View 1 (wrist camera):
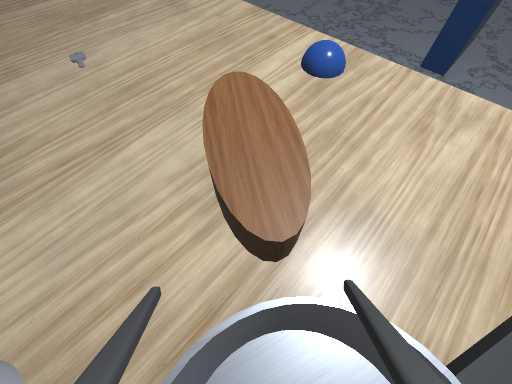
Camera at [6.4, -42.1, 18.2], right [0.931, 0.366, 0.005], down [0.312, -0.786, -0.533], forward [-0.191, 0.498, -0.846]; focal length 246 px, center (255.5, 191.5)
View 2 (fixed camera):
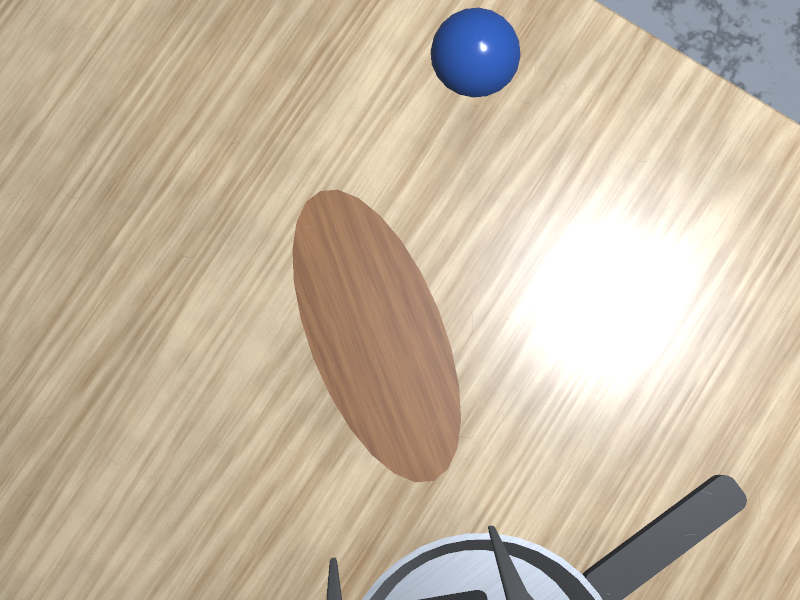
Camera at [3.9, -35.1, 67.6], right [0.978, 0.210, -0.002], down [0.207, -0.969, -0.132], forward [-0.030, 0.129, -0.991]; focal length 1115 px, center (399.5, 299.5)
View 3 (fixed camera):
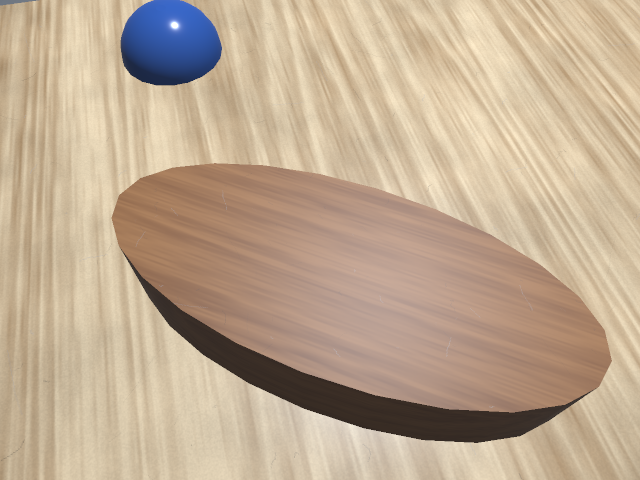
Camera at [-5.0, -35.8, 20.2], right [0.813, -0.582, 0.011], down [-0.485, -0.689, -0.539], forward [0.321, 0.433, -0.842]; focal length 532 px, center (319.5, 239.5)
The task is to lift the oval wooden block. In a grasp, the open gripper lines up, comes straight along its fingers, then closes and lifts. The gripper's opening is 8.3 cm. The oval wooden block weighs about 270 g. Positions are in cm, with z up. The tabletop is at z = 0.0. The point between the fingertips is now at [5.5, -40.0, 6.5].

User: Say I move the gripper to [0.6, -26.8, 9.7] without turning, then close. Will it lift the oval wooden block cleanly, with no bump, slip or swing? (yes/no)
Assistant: no
